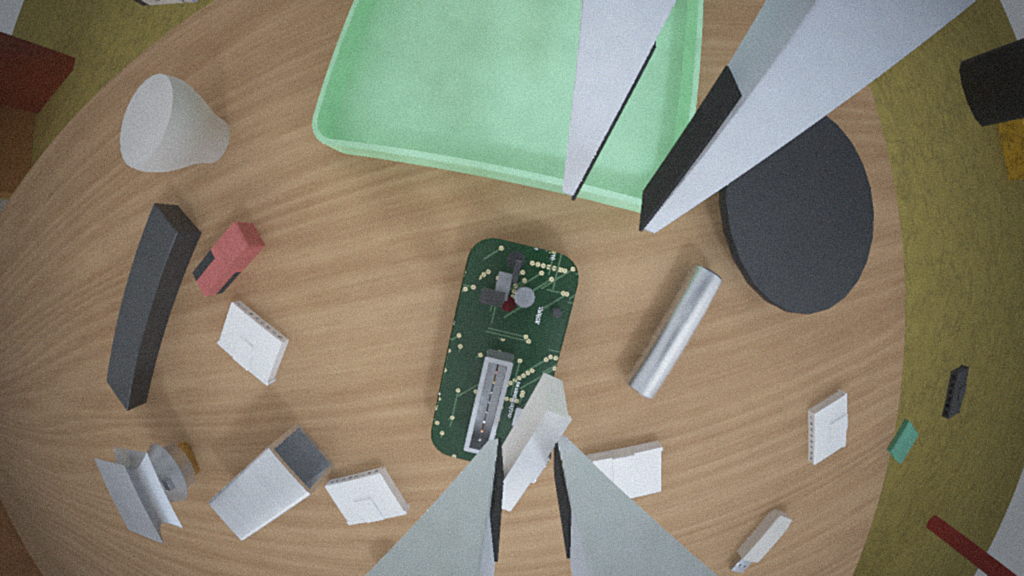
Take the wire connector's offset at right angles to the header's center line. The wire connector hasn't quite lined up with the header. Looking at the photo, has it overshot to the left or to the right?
It has overshot to the right.
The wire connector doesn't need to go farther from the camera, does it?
Yes, it does.
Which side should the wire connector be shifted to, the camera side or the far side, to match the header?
The far side, 2.7 mm.
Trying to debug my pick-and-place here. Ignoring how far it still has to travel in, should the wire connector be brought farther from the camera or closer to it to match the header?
Farther
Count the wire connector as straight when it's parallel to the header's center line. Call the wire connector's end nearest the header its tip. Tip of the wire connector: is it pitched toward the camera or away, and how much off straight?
Toward, 6°
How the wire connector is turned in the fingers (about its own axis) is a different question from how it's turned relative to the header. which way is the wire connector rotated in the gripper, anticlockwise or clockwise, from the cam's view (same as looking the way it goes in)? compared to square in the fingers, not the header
clockwise
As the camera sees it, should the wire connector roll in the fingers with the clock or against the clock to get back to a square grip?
against the clock
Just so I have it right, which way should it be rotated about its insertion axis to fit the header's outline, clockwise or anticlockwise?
Anticlockwise
